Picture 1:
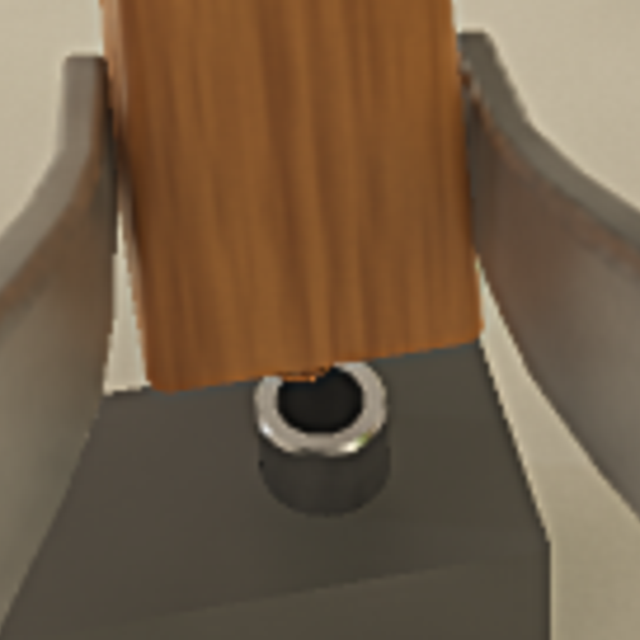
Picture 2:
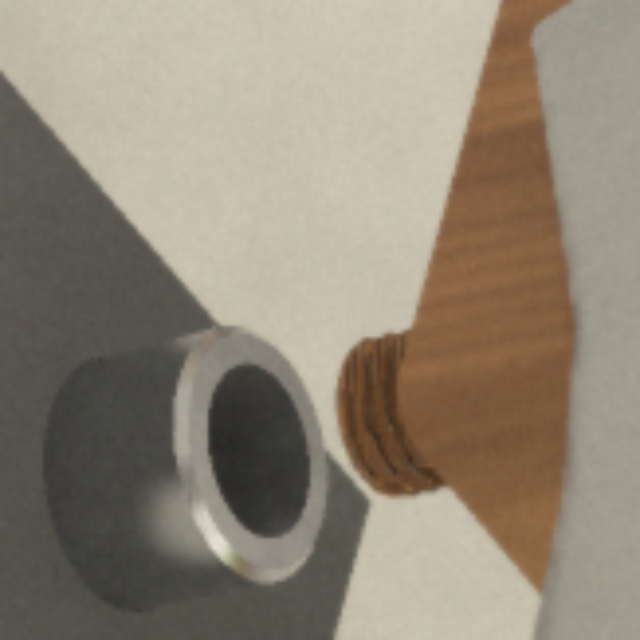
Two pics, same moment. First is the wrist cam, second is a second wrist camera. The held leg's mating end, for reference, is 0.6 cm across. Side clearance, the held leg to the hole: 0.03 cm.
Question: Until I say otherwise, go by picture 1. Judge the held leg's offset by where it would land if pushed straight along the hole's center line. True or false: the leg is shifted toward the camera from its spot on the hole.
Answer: True
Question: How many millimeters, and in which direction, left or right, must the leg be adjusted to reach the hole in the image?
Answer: 1 mm, right
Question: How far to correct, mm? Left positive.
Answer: -1 mm
